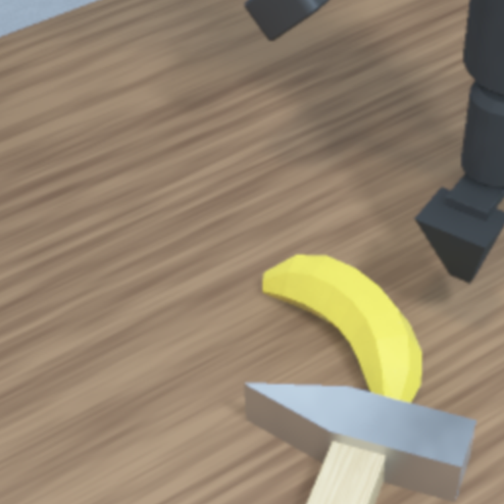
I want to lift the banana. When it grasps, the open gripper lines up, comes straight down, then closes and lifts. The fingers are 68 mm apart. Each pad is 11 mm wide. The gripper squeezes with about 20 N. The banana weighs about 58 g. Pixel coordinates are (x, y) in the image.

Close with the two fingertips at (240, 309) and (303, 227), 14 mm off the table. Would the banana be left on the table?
Yes
